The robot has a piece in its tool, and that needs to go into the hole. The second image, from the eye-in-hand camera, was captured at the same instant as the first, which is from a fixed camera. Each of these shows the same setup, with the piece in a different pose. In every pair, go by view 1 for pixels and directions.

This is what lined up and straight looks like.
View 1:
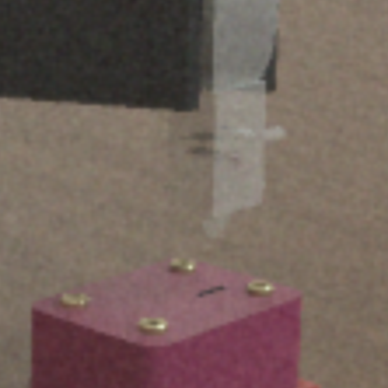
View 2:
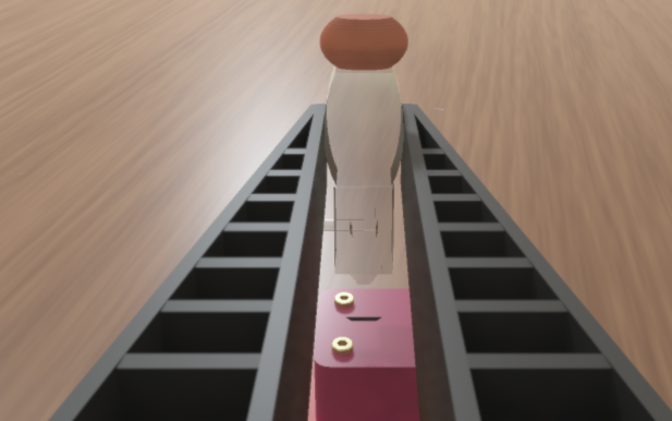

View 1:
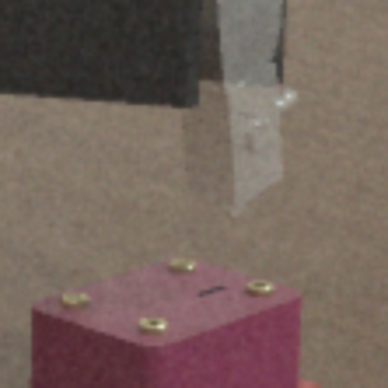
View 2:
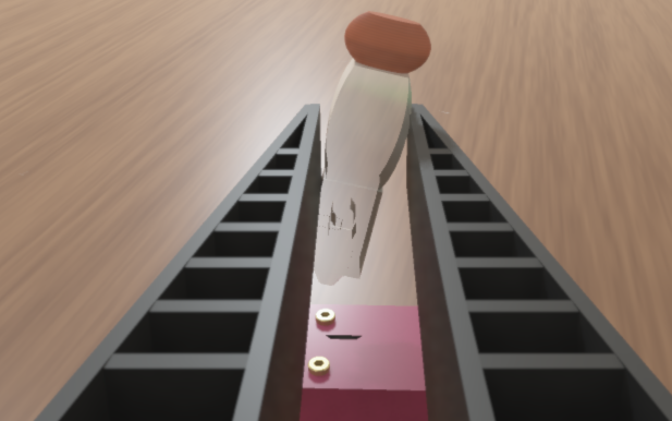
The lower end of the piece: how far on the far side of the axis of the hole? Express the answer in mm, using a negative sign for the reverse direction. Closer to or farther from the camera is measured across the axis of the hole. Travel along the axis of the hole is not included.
1.7
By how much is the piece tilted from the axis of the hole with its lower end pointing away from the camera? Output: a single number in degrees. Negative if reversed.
13
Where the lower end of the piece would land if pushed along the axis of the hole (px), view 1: (235, 287)

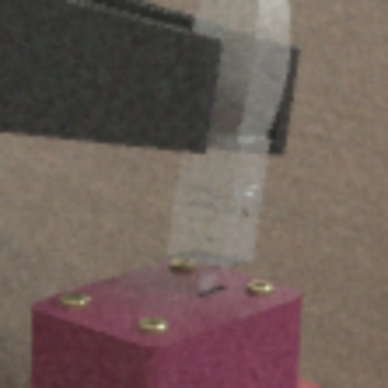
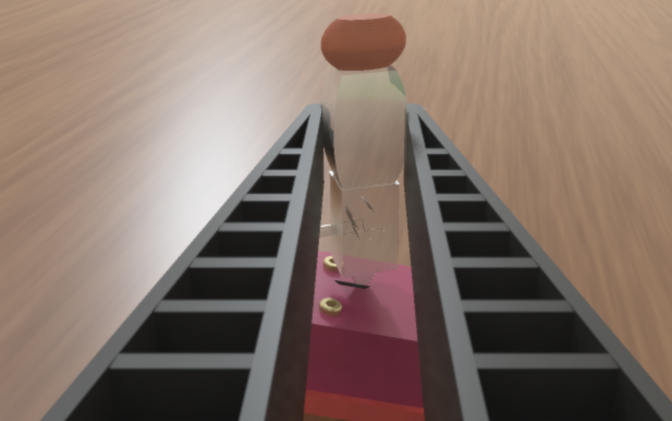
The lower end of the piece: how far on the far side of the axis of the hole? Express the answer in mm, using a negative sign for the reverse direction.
-2.1
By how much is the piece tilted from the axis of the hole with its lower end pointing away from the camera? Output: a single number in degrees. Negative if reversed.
-9
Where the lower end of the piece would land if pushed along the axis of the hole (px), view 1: (204, 294)

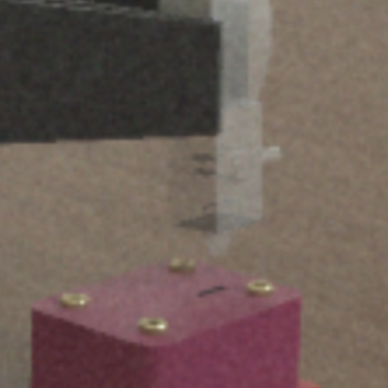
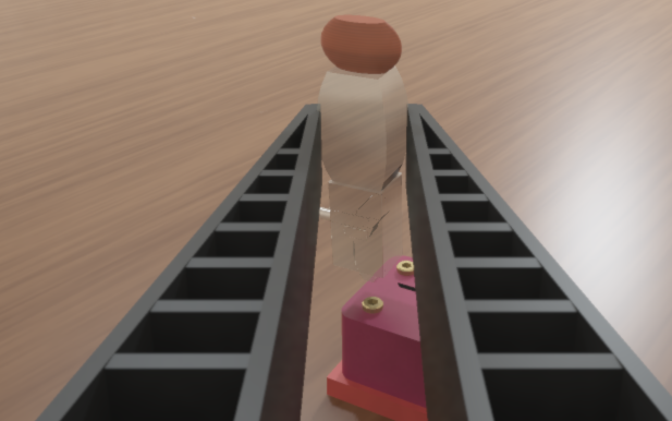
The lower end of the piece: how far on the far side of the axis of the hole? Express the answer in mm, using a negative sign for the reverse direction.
9.3
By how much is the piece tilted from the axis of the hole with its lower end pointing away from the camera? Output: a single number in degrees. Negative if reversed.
-2
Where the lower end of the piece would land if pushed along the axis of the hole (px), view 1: (216, 272)

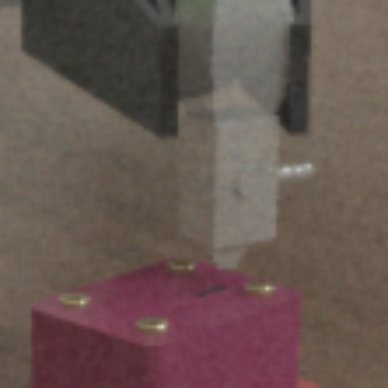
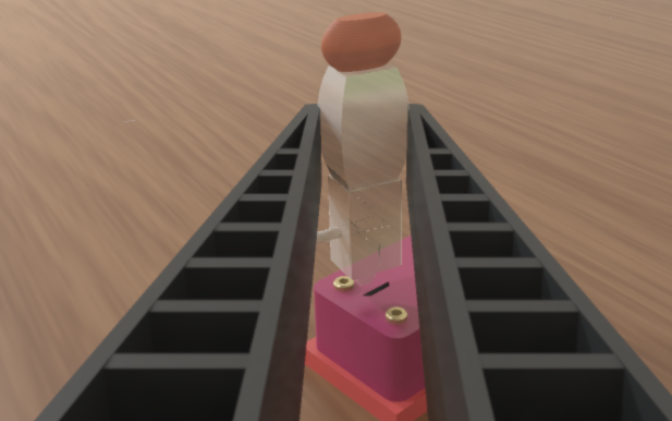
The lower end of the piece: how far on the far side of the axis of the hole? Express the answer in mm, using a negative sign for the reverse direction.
2.5
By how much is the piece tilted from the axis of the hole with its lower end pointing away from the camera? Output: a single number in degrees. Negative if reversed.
0
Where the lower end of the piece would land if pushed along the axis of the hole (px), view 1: (226, 285)

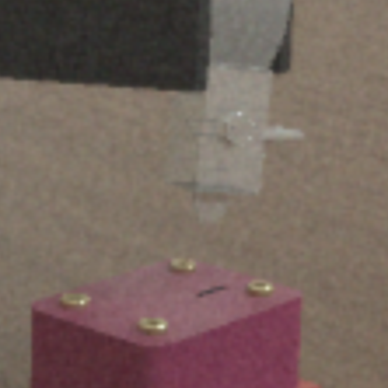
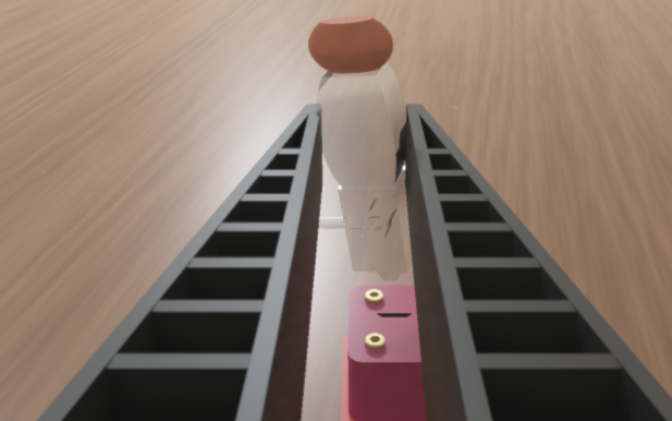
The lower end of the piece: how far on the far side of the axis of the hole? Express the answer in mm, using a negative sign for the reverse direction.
2.5
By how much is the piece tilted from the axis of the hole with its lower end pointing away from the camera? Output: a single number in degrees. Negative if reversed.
-8
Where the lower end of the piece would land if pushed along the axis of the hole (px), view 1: (205, 285)
